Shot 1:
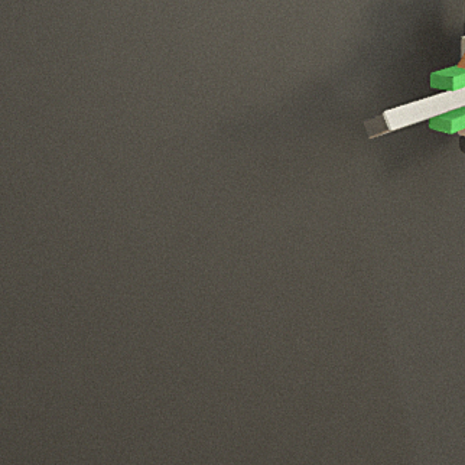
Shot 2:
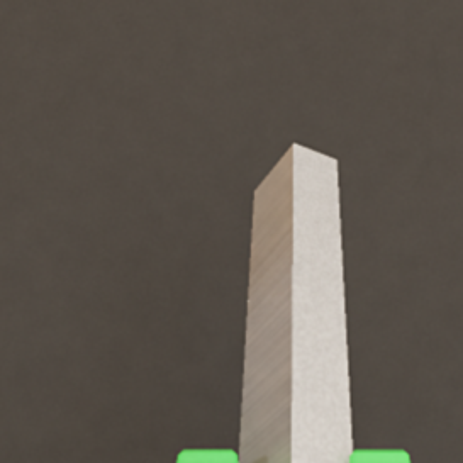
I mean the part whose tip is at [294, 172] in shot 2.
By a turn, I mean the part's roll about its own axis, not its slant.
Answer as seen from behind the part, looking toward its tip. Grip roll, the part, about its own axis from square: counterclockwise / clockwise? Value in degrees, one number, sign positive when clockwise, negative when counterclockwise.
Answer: 29
